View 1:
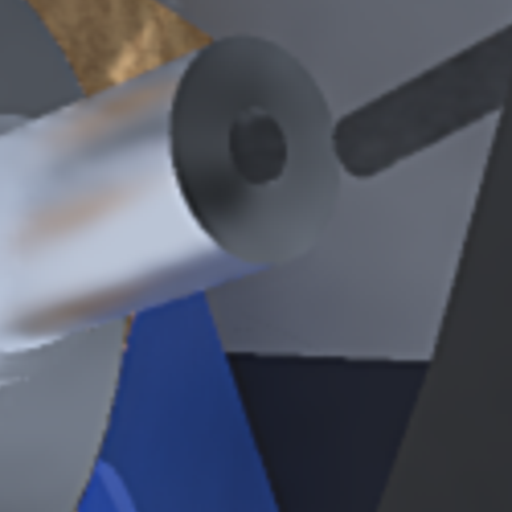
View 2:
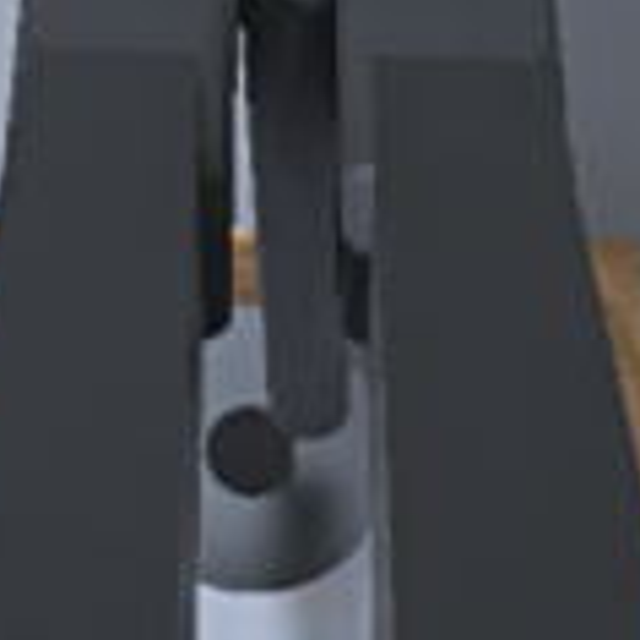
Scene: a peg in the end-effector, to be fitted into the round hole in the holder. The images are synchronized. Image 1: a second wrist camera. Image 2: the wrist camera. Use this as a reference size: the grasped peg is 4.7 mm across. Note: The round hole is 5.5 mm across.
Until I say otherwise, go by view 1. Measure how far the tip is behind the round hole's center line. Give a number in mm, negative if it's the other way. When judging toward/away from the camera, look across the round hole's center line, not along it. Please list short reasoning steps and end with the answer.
View 1: tip at [356, 146], round hole at [258, 146]
View 2: tip at [308, 402], round hole at [250, 450]
Let g be the gap along the axis, d the offset away from view 1's camera, and s the offset downward in view 1
s ≈ 2.4 mm
In view 1 it looks 6.5 mm out along the axis: 0.7 g + 0.72 d - 0.01 s = 6.5
In view 2 it looks 3.4 mm across the axis (right is positive): 0.78 d + 0.63 s = 3.4
Solving: g = 6.8 mm, d = 2.4 mm
Answer: +2.4

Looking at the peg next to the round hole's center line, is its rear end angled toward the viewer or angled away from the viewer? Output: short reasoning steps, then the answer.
Tip at [356, 146]
10 mm back along its center line: [456, 93]
If it were straight, that would be at [458, 108]
The difference has a component of 3.5 px away from the viewer
At about 9.38 px/mm, that's 3.5 / 9.38 = 0.4 mm
Its rear end leans asin(0.4 / 10) = 2° that way, so its tip points toward the viewer
Answer: away

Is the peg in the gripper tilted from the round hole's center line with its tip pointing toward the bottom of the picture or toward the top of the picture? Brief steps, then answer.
Tip at [356, 146]
10 mm back along its center line: [456, 93]
If it were straight, that would be at [458, 108]
The difference has a component of 15.4 px toward the top of the picture
At about 14.95 px/mm, that's 15.4 / 14.95 = 1.0 mm
Its rear end leans asin(1.0 / 10) = 6° that way, so its tip points toward the bottom of the picture
Answer: down
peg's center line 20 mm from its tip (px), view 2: [296, 183]
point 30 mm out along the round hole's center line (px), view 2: [245, 179]
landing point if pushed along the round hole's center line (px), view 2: [308, 458]
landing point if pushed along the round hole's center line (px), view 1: [290, 171]

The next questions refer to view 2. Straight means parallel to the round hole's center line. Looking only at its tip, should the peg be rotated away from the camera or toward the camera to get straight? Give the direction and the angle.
Away from the camera, 6°

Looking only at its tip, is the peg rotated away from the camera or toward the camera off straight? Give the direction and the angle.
Toward the camera, 6°
